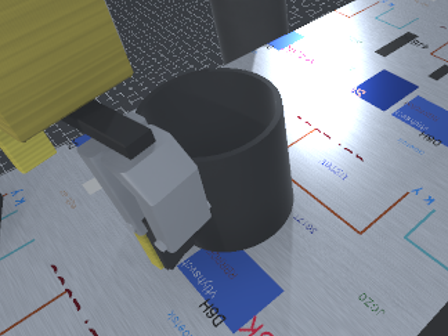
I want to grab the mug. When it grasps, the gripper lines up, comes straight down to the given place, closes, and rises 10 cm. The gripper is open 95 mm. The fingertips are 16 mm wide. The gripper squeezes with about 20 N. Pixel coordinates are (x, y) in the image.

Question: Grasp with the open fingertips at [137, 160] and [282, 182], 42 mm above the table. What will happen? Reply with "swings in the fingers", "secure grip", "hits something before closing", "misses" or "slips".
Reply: secure grip
